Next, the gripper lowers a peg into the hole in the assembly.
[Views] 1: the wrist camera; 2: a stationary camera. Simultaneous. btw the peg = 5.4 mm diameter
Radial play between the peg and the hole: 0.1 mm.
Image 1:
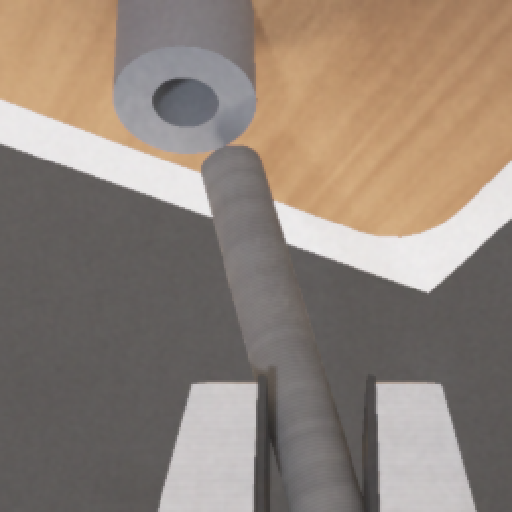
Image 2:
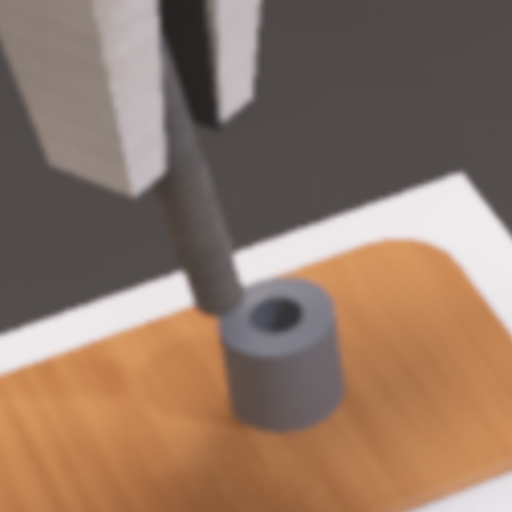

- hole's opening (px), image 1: (185, 102)
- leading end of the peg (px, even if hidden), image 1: (230, 164)
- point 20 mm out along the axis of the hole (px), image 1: (182, 293)
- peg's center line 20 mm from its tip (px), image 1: (281, 345)
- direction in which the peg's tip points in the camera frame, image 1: [-0.24, -0.84, 0.49]
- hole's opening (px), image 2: (276, 315)
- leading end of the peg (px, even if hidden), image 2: (219, 298)
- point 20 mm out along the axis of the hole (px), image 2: (254, 162)
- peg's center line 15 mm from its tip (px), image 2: (188, 204)
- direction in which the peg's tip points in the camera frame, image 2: [0.12, 0.63, 0.77]
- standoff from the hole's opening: 3.3 mm
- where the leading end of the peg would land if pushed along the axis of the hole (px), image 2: (223, 322)
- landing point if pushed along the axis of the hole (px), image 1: (229, 136)
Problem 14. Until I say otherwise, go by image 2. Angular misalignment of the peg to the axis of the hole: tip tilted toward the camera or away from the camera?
away
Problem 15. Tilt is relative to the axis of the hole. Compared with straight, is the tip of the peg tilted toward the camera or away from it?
The tip is tilted 10° away from the camera.
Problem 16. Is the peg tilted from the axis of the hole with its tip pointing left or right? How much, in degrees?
right, 6°
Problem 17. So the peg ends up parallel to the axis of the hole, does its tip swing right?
no
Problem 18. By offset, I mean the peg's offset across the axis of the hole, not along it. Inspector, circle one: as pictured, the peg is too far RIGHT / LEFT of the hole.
Left
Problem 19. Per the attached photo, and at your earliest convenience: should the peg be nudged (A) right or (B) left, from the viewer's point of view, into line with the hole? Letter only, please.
A
